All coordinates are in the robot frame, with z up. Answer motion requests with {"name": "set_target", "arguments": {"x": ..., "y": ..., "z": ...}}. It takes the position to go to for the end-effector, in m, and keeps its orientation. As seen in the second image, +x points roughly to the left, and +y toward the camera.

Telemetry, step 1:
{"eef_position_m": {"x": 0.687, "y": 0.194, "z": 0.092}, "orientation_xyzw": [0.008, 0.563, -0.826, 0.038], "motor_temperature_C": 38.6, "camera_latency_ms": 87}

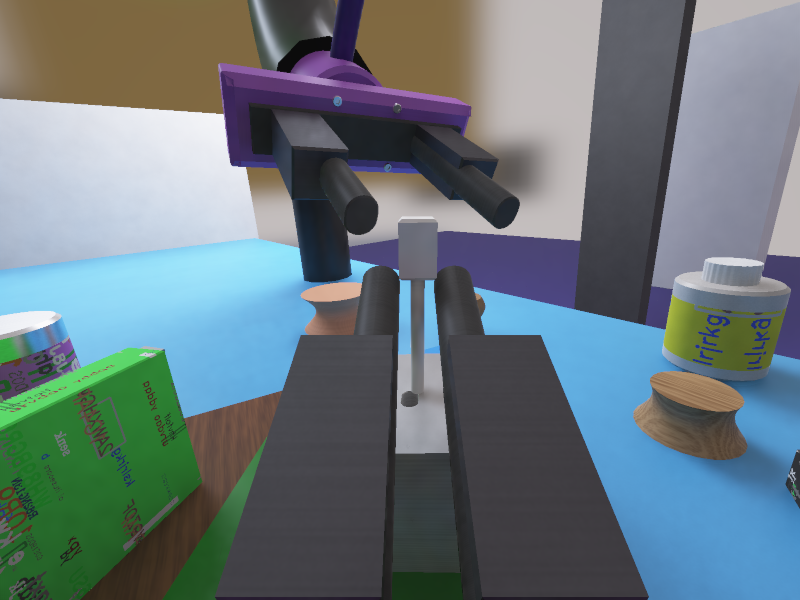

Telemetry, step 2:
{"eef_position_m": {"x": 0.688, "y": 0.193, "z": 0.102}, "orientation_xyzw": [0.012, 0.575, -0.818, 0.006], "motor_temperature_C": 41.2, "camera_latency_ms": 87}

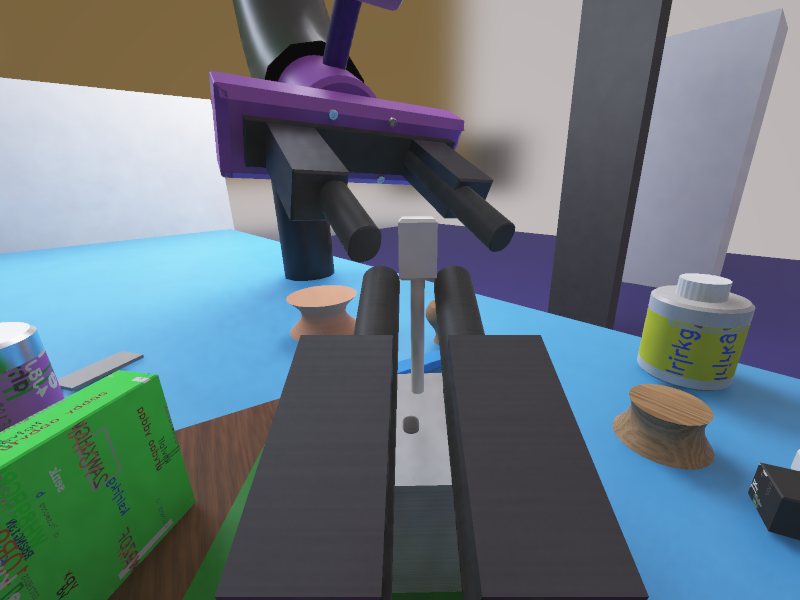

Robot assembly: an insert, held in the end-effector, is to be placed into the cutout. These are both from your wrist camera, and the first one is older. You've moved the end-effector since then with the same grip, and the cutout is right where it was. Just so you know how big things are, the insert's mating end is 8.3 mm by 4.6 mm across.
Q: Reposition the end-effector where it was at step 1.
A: {"name": "set_target", "arguments": {"x": 0.687, "y": 0.194, "z": 0.092}}
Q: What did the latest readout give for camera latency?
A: 87 ms
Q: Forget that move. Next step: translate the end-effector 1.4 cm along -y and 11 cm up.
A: {"name": "set_target", "arguments": {"x": 0.688, "y": 0.179, "z": 0.212}}
